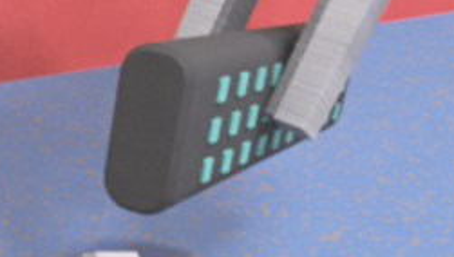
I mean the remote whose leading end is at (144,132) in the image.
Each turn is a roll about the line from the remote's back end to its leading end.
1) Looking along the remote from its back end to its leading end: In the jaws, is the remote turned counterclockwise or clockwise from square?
clockwise

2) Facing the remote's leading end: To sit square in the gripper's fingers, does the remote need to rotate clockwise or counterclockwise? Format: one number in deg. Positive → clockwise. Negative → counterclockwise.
+8

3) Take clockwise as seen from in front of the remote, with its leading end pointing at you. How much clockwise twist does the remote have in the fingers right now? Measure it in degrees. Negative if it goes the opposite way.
-8
